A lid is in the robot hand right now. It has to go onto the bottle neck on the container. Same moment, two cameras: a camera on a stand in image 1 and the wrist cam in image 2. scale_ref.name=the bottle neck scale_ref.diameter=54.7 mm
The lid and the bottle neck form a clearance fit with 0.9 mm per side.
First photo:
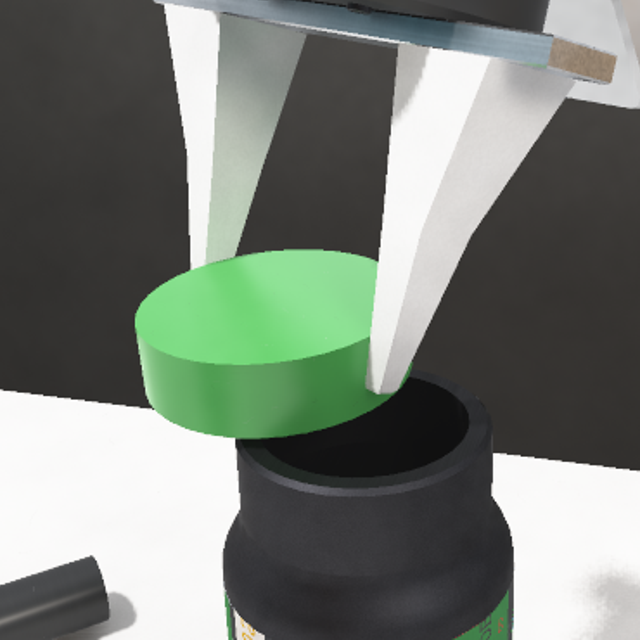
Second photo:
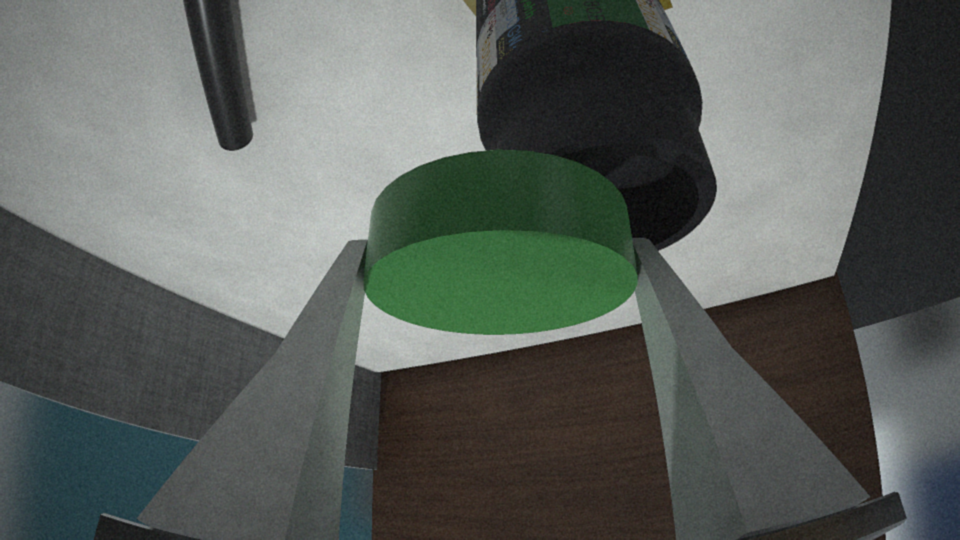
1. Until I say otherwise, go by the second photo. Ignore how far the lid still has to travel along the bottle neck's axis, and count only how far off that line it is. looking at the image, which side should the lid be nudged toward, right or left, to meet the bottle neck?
right
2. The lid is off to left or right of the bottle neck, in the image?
Left
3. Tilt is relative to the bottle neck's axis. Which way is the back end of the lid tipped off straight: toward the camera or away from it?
The back end is tipped away from the camera.
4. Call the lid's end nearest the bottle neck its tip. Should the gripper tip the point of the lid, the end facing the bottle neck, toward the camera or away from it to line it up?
Away from it
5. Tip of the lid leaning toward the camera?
Yes
